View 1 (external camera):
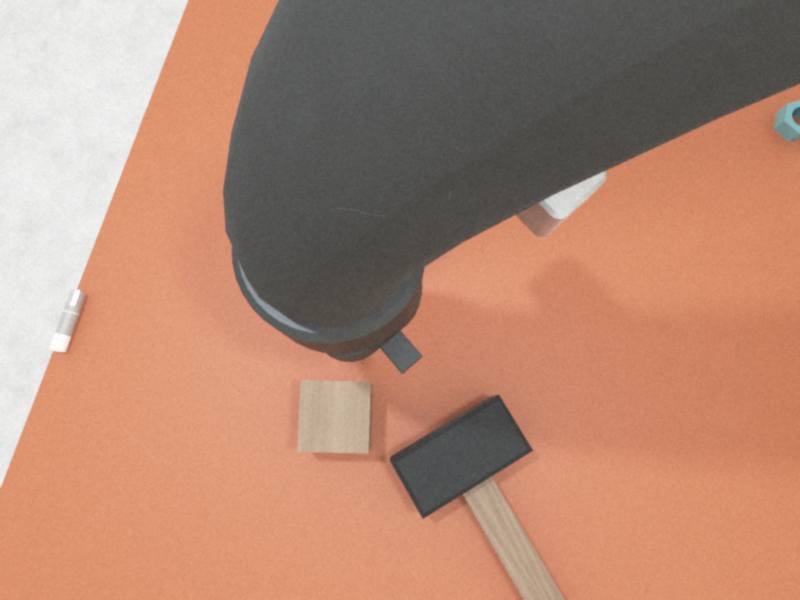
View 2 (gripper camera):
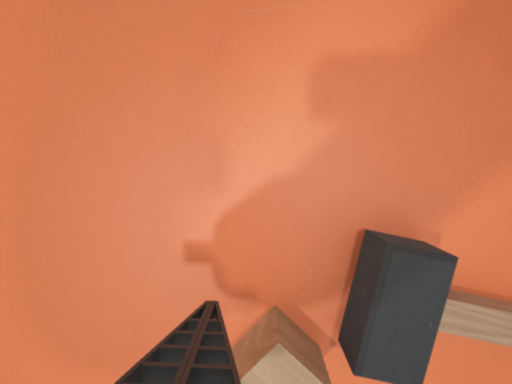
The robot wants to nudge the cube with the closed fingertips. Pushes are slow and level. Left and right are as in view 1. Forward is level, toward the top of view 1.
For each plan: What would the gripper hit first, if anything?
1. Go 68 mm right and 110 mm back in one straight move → Nothing
